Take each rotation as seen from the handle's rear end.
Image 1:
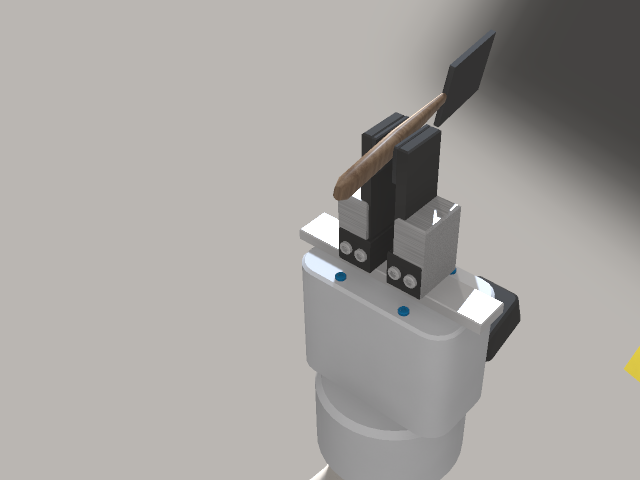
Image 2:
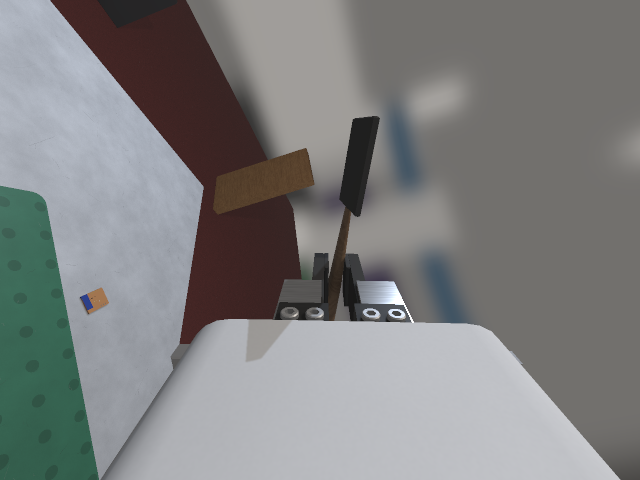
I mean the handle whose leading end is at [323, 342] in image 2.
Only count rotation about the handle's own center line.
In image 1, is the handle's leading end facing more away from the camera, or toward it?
toward
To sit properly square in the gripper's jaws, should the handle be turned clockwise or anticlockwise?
clockwise
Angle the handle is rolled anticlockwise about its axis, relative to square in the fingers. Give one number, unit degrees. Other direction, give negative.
10.4
